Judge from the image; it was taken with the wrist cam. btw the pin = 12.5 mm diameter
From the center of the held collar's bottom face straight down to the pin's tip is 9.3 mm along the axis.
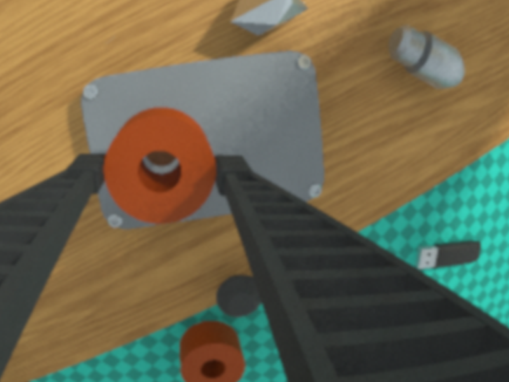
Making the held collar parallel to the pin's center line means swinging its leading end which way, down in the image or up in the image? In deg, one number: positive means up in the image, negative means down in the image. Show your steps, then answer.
Leading end at (161, 155)
20 mm back along its center line: (159, 170)
If it were straight, that would be at (161, 167)
The difference has a component of 2.3 px down in the image
At about 3.18 px/mm, that's 2.3 / 3.18 = 0.7 mm
Its rear end leans asin(0.7 / 20) = 2° that way, so its leading end points up in the image
=> -2

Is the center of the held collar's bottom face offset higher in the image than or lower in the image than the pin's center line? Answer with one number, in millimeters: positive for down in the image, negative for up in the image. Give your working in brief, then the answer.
Leading end at (161, 155), pin at (161, 150)
Gap along the axis ≈ 9.3 mm
Pushed straight on, it lands at (161, 150)
Its miss has a component of 0.1 px up in the image
Scale that way ≈ 2.64 px/mm
Offset = 0.1 / 2.64 = 0.0 mm
=> 0.0
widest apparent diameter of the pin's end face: 33 px
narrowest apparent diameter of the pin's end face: 33 px
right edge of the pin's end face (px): (178, 150)
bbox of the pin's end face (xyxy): [144, 133, 178, 166]
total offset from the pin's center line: 0.0 mm
